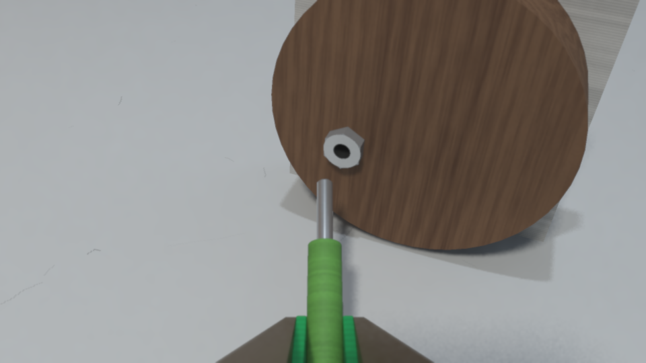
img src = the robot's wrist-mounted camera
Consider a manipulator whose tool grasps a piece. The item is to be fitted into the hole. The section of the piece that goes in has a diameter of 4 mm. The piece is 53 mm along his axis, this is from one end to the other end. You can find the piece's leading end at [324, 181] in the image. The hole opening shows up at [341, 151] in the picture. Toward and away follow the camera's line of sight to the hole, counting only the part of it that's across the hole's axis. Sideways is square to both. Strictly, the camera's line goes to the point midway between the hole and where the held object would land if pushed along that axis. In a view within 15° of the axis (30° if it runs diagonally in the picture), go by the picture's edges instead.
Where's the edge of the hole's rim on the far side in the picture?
[338, 157]

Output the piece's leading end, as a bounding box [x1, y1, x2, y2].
[319, 178, 330, 184]

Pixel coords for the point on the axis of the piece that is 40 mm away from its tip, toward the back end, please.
[324, 337]

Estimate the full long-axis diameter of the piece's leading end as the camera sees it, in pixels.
11 px

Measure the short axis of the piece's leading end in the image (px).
6 px

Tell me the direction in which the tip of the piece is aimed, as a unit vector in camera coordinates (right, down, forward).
[0.00, -0.85, 0.53]

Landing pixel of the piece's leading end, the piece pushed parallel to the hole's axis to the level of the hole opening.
[337, 160]

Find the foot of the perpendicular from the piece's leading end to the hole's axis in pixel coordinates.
[329, 172]

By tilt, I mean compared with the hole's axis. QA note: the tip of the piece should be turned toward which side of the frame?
Right

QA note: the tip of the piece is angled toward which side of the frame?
Left

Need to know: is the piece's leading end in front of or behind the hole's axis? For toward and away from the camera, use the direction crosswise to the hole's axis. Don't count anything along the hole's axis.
Behind

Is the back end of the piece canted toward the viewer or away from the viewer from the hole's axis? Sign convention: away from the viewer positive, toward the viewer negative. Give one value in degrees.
13

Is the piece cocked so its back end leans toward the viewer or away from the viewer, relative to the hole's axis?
Away
